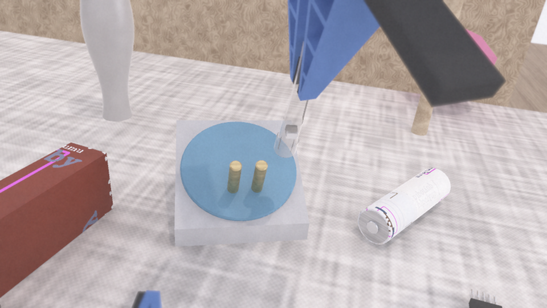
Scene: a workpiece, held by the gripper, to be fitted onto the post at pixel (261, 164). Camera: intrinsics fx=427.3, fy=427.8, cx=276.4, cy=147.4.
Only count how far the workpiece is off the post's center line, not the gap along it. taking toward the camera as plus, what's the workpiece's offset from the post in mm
-5.4 mm
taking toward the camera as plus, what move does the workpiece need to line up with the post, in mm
+5.4 mm
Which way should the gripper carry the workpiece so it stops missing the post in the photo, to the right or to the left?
It should carry it to the left.
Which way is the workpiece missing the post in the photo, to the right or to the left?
It's missing it to the right.
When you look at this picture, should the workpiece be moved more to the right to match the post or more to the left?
left
